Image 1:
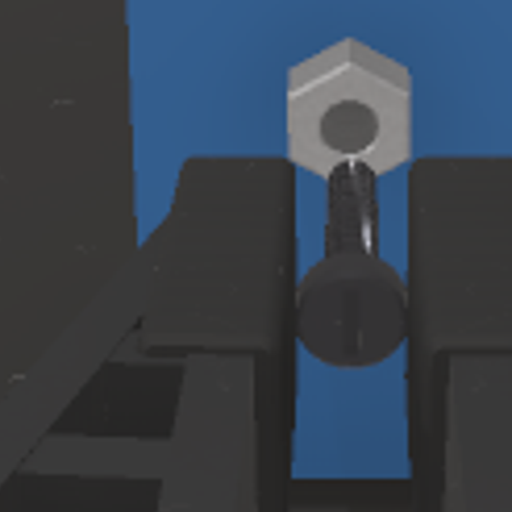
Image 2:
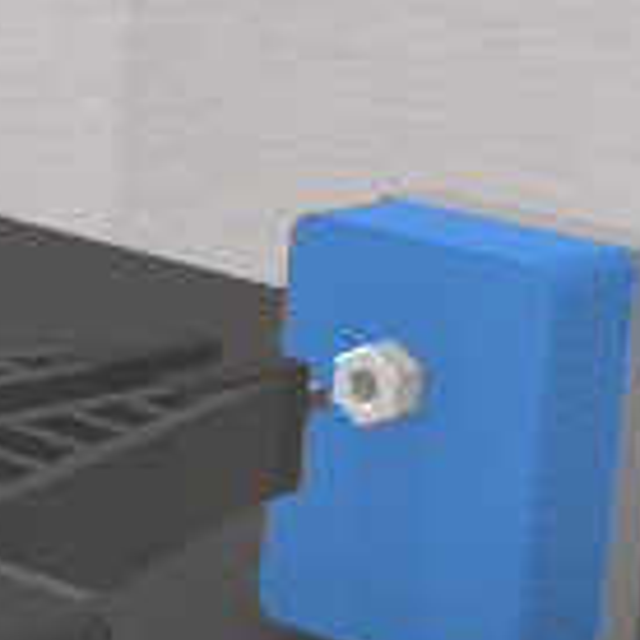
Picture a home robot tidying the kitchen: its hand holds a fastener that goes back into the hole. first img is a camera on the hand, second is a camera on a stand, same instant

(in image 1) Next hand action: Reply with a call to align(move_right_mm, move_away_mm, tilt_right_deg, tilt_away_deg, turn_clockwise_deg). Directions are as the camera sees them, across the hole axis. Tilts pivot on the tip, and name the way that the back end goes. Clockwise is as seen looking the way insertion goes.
align(-0.2, 0.1, 0, 0, 0)
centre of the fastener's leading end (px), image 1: (352, 181)
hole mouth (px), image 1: (349, 129)
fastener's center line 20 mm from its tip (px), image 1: (351, 300)
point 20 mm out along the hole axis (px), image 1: (349, 229)
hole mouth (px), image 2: (362, 386)
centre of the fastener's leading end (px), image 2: (317, 397)
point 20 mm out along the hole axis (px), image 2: (279, 406)
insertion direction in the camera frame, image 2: [0.65, -0.06, 0.76]
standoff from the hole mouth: 11 mm
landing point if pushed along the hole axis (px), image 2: (363, 386)
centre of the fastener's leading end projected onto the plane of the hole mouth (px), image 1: (352, 127)
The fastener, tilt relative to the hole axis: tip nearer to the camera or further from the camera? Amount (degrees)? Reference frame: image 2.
Hard to tell from this view: somewhere between 26.0 deg nearer and 18.0 deg further. A closer look or another angle would help.
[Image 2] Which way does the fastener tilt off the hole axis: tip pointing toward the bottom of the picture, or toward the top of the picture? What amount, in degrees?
Hard to tell from this view: probably between 8.0 deg up and 38.0 deg down. I'd look again from closer, or from another side.
